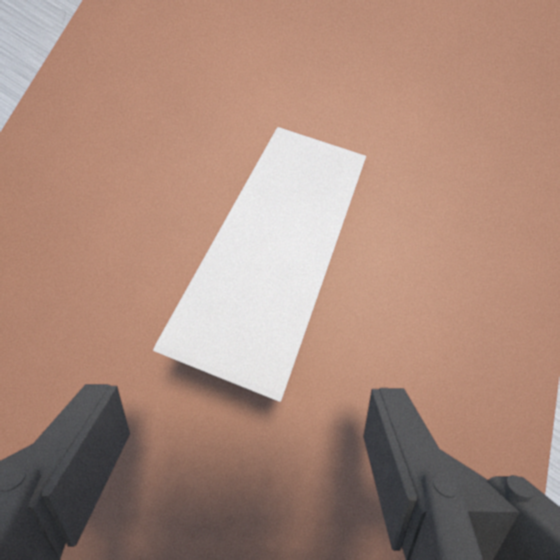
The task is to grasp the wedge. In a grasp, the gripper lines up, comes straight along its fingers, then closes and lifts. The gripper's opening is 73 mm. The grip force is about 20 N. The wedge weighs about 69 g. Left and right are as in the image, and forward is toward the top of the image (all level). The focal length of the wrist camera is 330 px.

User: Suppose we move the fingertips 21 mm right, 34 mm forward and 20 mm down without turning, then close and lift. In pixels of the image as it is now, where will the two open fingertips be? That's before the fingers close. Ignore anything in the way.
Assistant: (212, 307) and (401, 310)

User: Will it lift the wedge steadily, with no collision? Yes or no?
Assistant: No

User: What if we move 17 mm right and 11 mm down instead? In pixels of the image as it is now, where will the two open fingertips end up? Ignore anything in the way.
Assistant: (190, 404) and (409, 407)

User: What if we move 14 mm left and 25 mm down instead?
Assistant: (118, 400) and (313, 403)
